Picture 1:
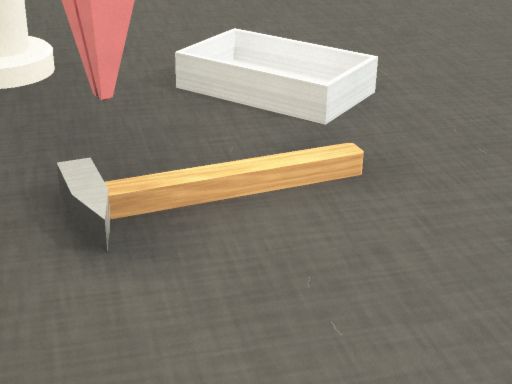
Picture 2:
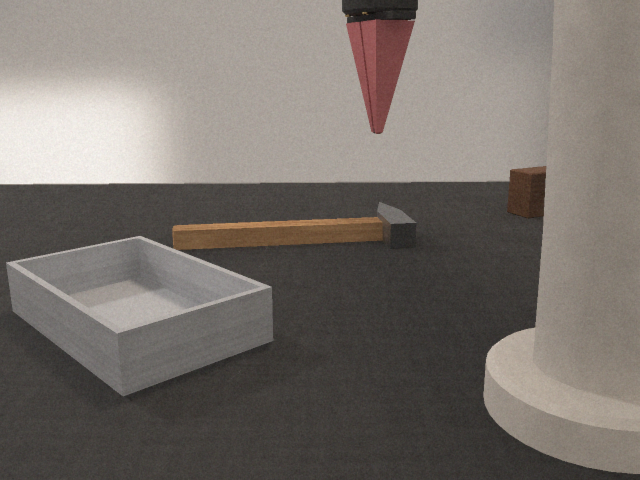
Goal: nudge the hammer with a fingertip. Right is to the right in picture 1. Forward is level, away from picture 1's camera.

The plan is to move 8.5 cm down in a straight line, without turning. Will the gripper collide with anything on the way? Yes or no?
Yes
